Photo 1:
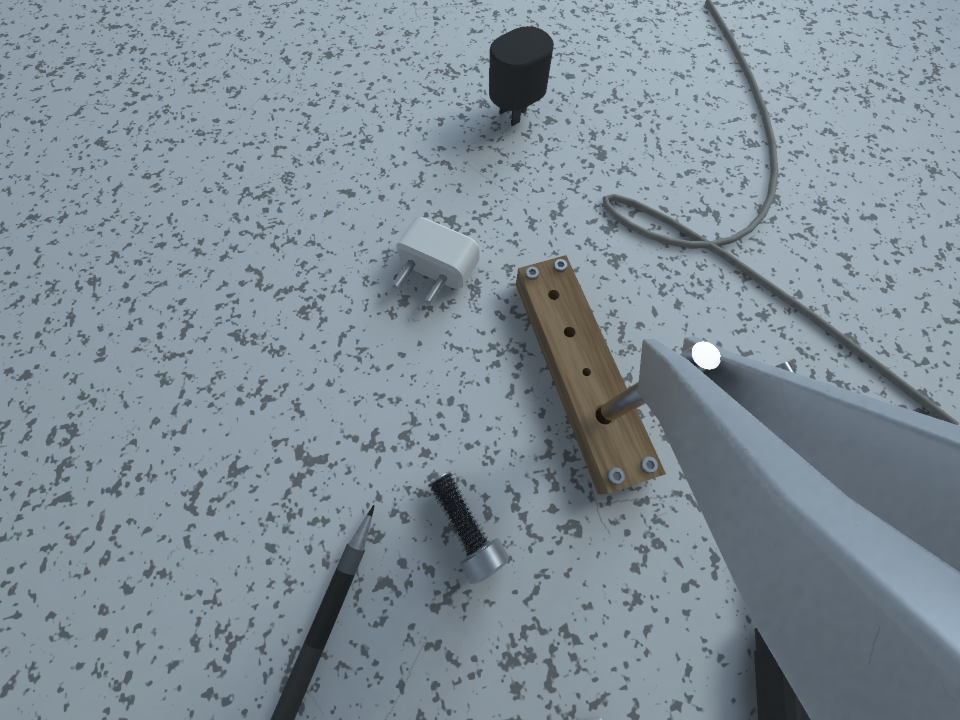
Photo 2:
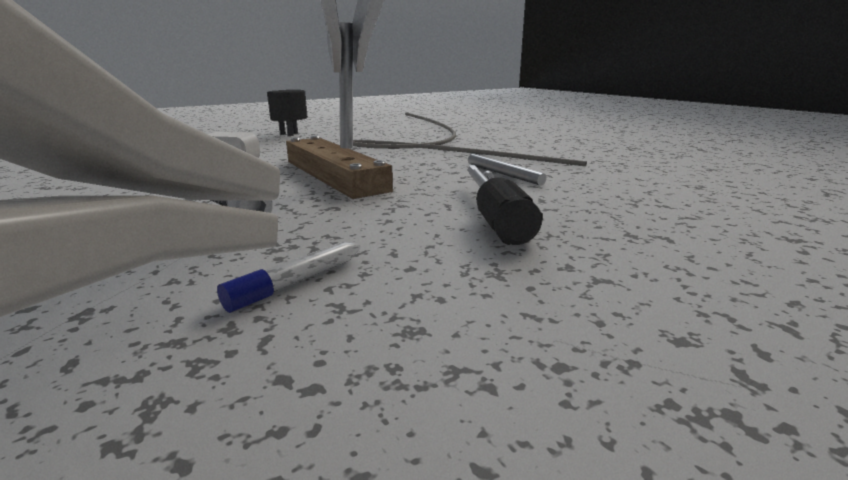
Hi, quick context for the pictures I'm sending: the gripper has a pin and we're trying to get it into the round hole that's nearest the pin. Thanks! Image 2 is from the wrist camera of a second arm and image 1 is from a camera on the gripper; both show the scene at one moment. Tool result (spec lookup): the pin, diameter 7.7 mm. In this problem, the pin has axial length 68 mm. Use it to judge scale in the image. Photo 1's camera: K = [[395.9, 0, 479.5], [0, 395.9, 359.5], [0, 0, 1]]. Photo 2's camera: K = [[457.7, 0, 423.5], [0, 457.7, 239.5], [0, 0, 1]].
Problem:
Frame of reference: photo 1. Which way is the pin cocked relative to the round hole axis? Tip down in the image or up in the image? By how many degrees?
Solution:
0.3° up
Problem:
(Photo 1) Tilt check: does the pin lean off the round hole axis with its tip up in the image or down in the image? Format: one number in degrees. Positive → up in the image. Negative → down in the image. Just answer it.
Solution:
0.3
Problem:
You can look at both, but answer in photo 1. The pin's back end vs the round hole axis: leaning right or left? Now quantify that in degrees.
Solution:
3.6° right
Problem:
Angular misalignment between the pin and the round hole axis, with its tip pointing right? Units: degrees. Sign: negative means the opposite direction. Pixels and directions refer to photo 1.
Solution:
-3.6
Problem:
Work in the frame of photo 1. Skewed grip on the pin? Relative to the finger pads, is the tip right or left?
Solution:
Left
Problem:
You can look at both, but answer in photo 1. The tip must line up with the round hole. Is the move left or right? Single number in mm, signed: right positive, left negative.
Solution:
0.0
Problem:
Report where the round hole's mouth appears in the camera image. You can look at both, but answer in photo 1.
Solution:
x=604, y=415
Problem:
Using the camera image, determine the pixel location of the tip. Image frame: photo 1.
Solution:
x=609, y=411
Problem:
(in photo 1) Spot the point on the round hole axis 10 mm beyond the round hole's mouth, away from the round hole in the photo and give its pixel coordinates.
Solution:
x=612, y=410
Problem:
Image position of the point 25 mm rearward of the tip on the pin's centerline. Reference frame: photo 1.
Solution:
x=635, y=396
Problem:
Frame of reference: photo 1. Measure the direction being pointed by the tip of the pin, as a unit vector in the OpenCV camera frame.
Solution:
[-0.06, 0.34, 0.94]
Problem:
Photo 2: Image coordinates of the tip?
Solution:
x=346, y=147
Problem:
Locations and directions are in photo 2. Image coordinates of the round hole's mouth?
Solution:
x=347, y=158
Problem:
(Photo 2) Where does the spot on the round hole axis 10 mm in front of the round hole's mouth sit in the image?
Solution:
x=345, y=142
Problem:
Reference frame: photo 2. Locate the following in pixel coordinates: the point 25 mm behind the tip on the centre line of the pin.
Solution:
x=346, y=104
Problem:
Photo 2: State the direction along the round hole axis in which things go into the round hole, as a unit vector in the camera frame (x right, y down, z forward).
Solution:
[0.00, 0.92, 0.38]
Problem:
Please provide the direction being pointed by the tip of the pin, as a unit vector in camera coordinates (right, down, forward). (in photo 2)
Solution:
[-0.06, 0.93, 0.37]
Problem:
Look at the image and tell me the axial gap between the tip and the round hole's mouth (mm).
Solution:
7.0
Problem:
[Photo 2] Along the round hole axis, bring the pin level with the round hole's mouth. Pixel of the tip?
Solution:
x=347, y=158
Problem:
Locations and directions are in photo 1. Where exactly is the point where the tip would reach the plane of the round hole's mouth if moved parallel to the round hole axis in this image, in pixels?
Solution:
x=605, y=414
